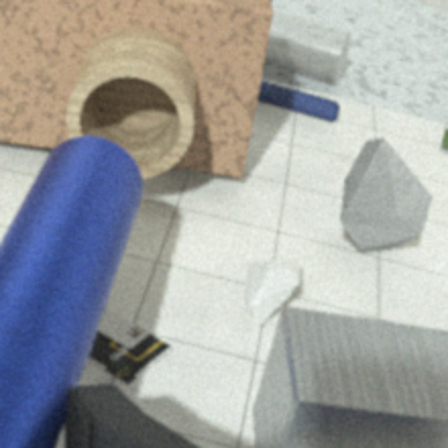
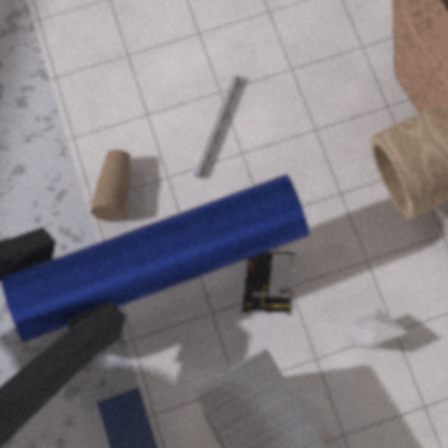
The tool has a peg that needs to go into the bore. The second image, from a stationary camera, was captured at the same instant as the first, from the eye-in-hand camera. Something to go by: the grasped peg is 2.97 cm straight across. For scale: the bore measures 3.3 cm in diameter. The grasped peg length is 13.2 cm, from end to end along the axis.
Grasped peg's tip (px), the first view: (92, 183)
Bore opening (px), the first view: (129, 123)
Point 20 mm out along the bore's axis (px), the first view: (124, 151)
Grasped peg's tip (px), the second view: (297, 204)
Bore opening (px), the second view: (390, 177)
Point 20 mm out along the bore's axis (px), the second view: (351, 196)
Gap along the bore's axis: 43 mm
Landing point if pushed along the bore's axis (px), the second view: (382, 164)
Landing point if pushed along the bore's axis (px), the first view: (106, 120)
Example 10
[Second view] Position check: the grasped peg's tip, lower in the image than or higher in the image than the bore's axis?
Higher
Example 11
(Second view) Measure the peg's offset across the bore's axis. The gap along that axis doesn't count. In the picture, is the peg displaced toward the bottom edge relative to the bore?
No
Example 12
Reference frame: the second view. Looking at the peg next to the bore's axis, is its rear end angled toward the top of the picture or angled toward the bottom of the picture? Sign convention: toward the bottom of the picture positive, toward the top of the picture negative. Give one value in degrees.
-4.7
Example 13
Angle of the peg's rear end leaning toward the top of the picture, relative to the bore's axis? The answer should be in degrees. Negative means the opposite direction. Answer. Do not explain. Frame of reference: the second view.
+4.7
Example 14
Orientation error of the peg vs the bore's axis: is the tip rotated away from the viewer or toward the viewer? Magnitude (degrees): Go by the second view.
1.7° toward
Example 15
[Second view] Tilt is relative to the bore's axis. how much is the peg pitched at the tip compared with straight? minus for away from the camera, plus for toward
+1.7°
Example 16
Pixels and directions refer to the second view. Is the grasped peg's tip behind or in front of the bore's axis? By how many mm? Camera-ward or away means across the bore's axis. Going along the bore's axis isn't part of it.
3 mm behind
